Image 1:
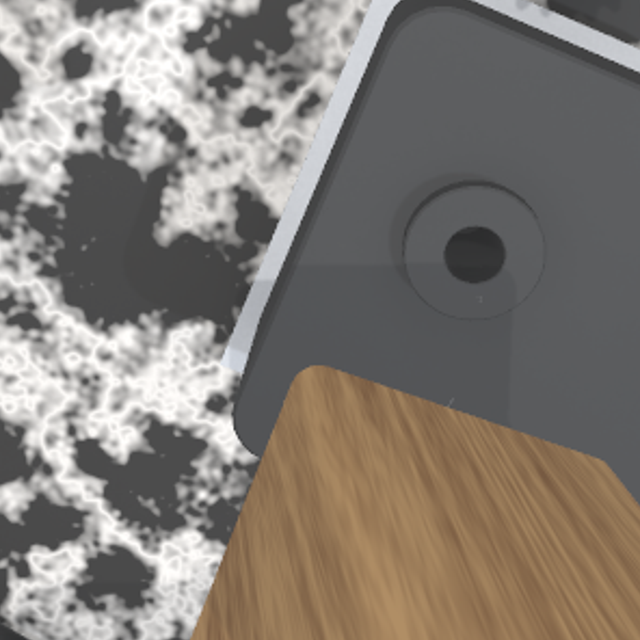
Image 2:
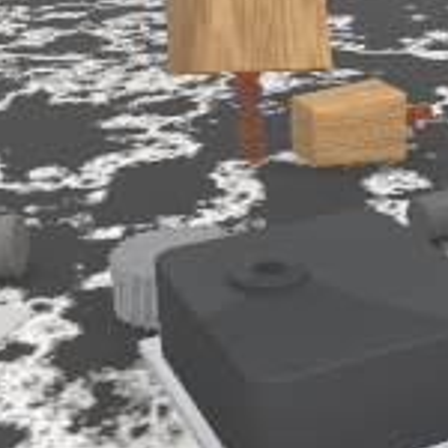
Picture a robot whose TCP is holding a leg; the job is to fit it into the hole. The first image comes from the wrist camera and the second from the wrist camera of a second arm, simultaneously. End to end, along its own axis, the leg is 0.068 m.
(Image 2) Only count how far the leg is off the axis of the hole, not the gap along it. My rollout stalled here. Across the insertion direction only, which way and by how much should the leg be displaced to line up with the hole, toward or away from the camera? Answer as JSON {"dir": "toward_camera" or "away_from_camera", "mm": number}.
{"dir": "away_from_camera", "mm": 19.8}
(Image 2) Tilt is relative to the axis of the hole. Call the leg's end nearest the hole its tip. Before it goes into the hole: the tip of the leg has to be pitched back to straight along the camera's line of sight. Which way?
Away from the lens
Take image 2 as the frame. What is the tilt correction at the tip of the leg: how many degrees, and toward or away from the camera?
15° away from the camera
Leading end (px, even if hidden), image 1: [364, 476]
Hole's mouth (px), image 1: [474, 255]
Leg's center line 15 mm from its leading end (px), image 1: [387, 542]
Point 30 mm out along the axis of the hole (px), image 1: [498, 348]
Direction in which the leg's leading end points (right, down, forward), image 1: [-0.18, -0.05, 0.98]
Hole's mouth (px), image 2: [268, 267]
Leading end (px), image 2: [251, 160]
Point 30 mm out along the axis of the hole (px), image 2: [263, 166]
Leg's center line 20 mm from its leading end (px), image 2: [247, 79]
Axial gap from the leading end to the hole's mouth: 38.7 mm
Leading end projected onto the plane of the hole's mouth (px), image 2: [257, 300]
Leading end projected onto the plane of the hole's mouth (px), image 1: [370, 324]
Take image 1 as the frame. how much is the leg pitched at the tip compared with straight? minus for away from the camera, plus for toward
-10°
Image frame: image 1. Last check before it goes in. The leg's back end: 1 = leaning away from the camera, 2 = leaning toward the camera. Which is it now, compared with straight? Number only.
2
